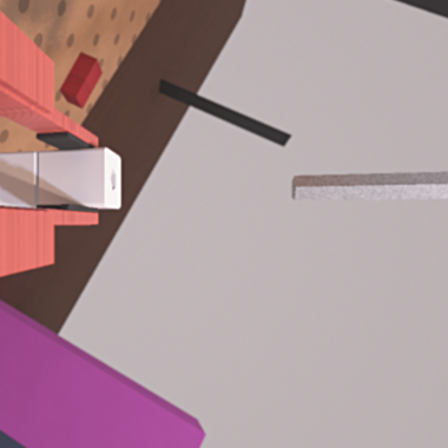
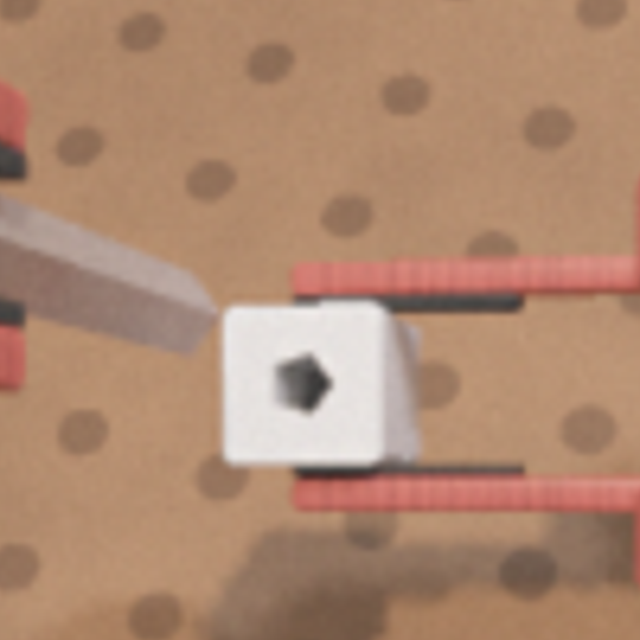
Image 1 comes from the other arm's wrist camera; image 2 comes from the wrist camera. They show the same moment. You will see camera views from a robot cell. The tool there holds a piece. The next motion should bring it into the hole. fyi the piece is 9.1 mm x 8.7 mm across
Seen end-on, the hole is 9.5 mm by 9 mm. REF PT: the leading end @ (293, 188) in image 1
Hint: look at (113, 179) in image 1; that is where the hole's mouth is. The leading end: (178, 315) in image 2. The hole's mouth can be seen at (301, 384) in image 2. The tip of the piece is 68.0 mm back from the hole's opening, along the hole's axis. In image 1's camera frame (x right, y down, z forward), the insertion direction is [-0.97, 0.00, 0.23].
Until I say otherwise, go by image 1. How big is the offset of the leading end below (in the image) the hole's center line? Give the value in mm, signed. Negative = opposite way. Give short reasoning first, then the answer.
Leading end at (293, 188), hole at (113, 179)
Gap along the axis ≈ 68.0 mm
Pushed straight in, it lands at (114, 191)
Its miss has a component of 12.0 px down in the image
Scale that way ≈ 2.48 px/mm
Offset = 12.0 / 2.48 = 4.8 mm
Final answer: +4.8
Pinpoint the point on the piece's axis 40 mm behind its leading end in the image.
(417, 186)
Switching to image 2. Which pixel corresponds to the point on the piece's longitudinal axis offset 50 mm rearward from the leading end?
(46, 272)
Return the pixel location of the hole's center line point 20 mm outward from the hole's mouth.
(274, 377)
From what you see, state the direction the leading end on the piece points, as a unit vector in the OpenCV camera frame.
[0.23, -0.01, 0.97]
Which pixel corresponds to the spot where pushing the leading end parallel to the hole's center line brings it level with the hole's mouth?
(289, 351)
